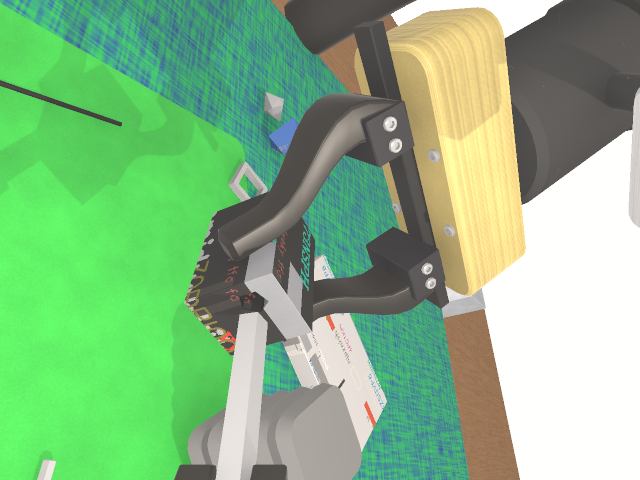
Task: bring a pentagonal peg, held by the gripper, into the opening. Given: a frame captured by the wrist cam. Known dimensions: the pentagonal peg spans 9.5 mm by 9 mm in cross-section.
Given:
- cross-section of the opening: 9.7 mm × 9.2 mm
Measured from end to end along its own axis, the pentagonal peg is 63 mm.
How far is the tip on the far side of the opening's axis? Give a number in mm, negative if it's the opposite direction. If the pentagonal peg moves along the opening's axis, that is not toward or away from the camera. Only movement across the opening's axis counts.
1.3
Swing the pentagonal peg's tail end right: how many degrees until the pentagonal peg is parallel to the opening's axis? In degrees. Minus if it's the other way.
-2
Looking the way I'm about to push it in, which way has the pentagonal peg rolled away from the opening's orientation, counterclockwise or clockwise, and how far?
Clockwise, 14°.
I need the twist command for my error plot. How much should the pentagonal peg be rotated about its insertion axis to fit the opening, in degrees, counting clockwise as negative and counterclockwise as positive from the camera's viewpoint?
14°
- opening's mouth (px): [253, 302]
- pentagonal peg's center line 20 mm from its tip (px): [246, 374]
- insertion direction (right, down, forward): [0.01, -0.62, 0.79]
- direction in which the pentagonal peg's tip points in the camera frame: [-0.03, -0.62, 0.79]
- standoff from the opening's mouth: 7.2 mm
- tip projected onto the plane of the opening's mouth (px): [254, 305]
